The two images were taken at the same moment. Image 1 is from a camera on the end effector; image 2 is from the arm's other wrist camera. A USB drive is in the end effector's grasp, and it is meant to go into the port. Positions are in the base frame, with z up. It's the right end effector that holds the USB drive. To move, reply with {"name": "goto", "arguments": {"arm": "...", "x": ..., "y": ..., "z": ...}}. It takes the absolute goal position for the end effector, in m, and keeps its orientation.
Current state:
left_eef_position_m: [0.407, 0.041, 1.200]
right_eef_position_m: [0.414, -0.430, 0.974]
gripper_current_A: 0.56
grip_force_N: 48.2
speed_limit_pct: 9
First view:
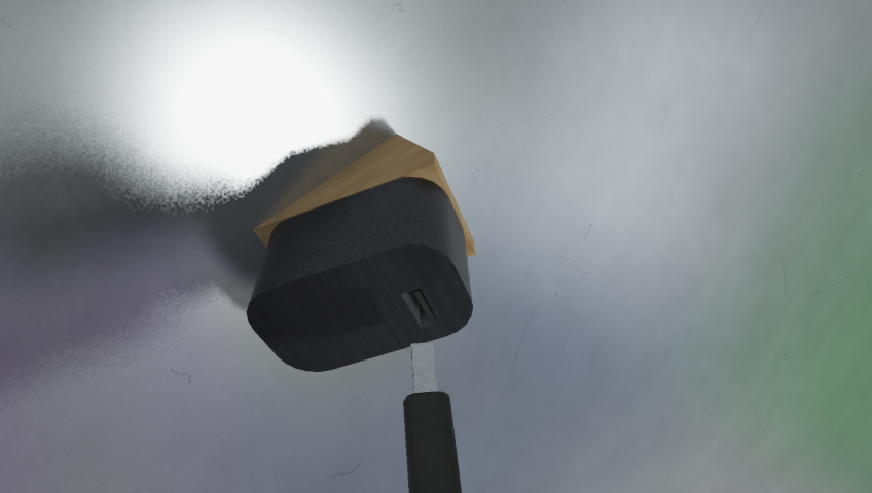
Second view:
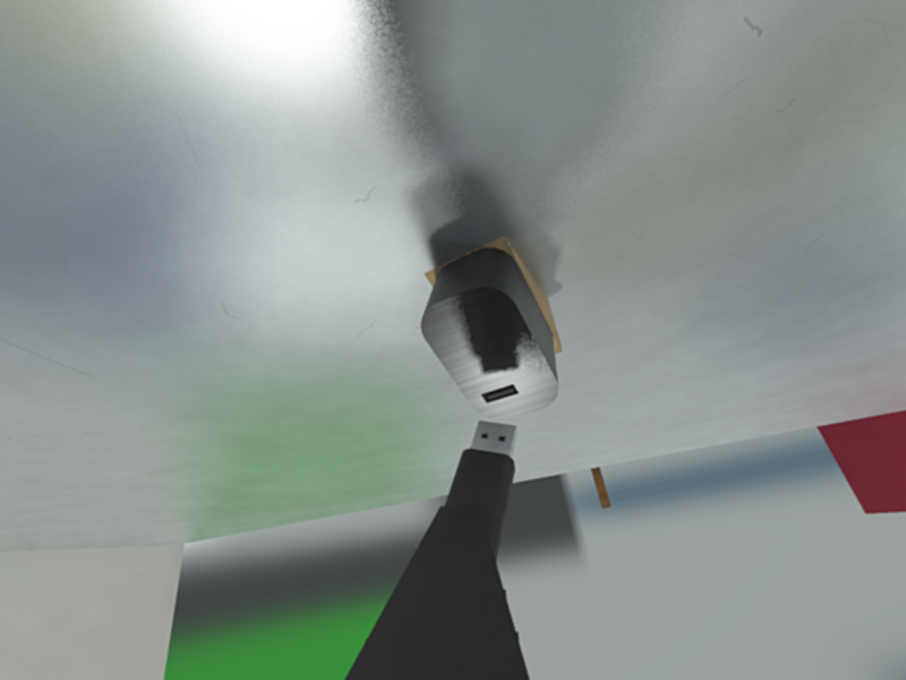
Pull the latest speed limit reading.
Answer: 9%
